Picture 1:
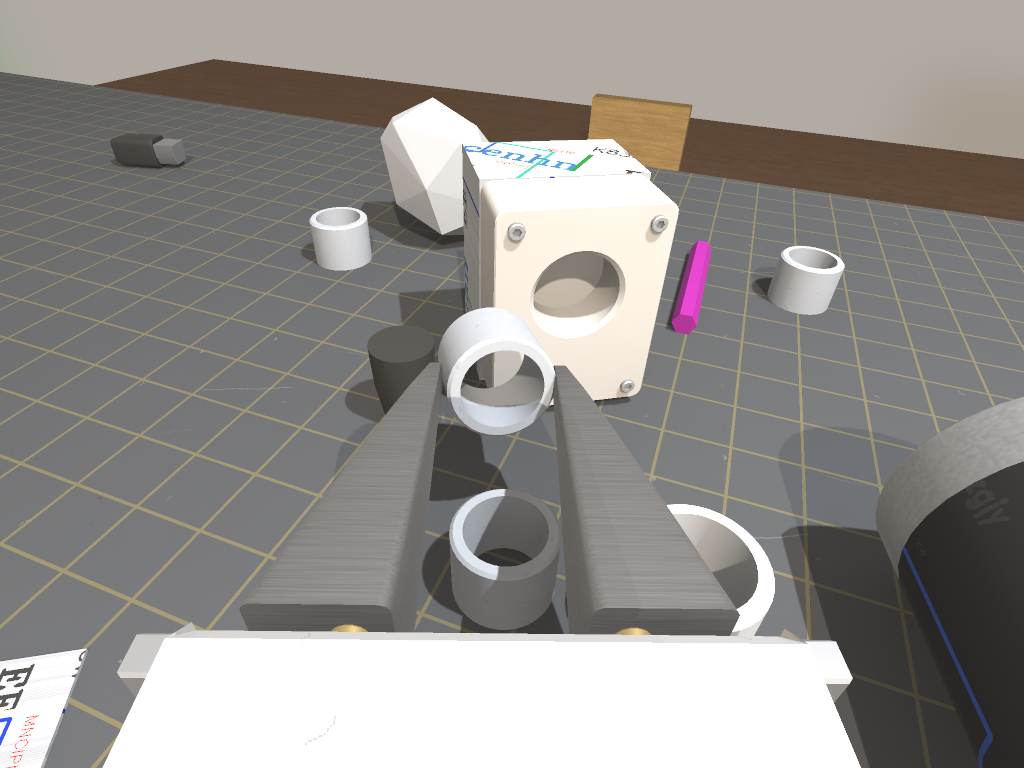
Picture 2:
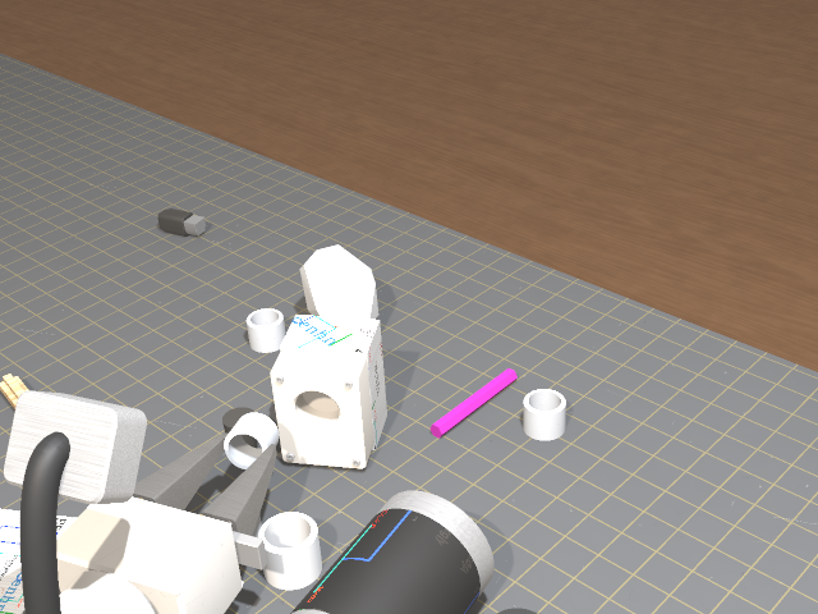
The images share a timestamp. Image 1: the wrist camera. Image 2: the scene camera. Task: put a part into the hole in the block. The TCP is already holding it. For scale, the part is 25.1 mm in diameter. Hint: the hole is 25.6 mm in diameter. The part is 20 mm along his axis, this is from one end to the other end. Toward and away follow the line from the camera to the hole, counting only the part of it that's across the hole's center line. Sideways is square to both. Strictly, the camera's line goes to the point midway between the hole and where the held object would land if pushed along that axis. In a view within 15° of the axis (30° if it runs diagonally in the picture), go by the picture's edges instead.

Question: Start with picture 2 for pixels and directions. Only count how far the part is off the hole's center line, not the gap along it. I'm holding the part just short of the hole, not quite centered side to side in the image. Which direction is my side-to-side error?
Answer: Leftward.

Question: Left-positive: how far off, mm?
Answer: 24.9 mm

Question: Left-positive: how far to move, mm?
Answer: -24.9 mm

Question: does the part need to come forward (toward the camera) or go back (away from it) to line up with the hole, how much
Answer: forward, 15.9 mm

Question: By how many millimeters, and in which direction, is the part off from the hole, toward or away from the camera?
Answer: 15.9 mm away from the camera

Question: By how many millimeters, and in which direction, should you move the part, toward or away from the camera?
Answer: 15.9 mm toward the camera

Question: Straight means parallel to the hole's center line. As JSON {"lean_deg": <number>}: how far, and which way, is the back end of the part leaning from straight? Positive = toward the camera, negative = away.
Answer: {"lean_deg": 11}

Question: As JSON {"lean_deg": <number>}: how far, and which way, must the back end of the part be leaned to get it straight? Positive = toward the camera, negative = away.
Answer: {"lean_deg": -11}

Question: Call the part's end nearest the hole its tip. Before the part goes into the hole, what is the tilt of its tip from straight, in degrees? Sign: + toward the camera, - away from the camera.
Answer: -11°

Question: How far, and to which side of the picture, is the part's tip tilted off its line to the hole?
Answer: 5° to the right

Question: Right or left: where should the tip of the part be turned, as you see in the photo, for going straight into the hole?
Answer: left

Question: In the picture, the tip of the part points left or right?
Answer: right
